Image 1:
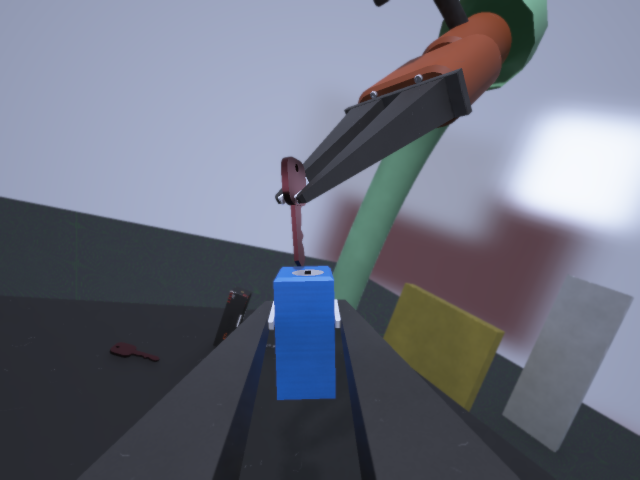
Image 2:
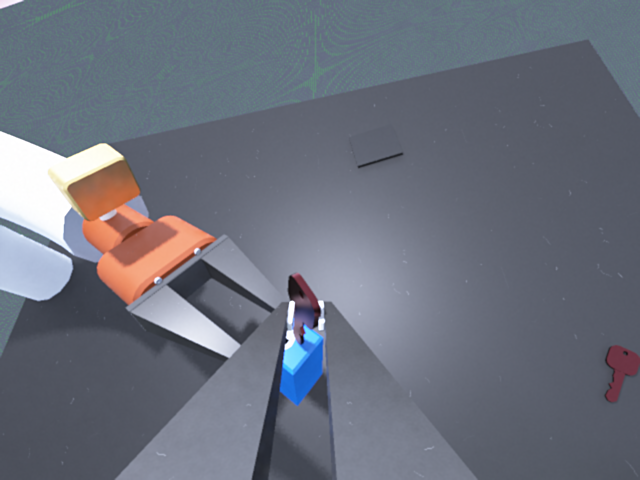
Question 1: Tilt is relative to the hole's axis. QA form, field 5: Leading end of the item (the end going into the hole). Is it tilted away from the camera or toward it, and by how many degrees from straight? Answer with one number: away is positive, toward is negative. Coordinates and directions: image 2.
2°
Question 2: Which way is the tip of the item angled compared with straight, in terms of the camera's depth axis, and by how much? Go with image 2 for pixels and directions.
Away from the camera, 2°
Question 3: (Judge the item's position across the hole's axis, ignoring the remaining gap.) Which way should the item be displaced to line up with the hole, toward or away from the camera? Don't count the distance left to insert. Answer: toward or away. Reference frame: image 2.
away
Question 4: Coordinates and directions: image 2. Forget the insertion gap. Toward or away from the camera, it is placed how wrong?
Too much toward the camera
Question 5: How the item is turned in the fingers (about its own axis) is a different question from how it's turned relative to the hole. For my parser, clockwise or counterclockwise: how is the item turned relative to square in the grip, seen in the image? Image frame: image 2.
counterclockwise
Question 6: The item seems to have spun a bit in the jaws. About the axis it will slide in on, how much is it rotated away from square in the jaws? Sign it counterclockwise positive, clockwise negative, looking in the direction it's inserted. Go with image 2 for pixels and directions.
32°
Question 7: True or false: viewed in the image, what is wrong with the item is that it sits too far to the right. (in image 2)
True
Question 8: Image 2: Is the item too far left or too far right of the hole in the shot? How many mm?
Right, 8.7 mm
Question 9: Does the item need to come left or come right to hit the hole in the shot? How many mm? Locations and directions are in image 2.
Left, 8.7 mm
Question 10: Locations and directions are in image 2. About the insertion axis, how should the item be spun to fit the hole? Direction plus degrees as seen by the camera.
CCW 20°
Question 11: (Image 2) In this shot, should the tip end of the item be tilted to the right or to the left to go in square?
It should be tilted to the right.
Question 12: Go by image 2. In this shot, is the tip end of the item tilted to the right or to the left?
It's tilted to the left.
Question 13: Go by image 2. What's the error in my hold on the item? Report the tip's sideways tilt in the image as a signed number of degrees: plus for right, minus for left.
-5°
